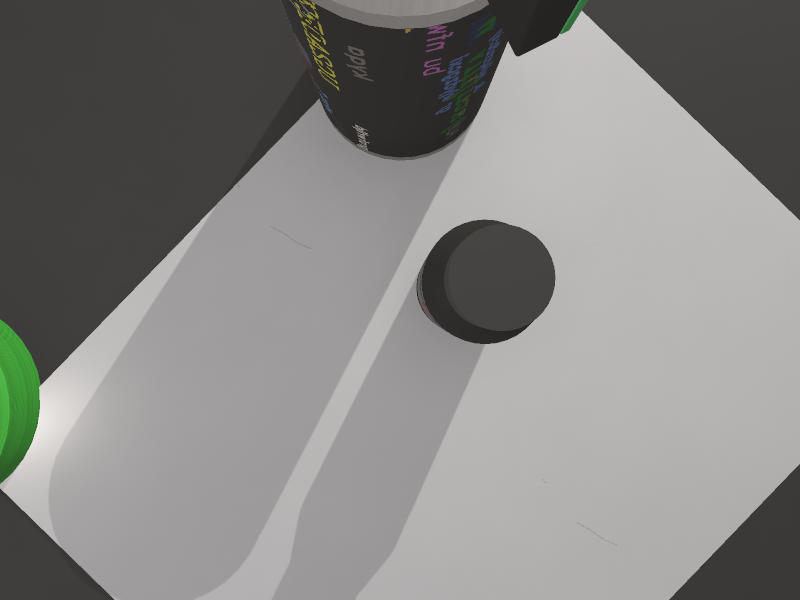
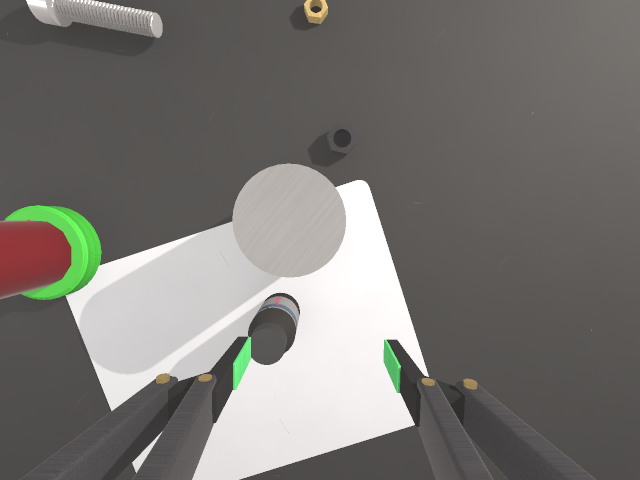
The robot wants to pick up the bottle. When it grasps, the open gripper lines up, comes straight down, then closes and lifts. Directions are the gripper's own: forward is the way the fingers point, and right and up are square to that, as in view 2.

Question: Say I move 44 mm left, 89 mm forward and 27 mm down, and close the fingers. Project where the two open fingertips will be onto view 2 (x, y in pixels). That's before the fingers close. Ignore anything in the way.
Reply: (219, 333) and (303, 335)

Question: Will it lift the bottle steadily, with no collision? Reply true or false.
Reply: true
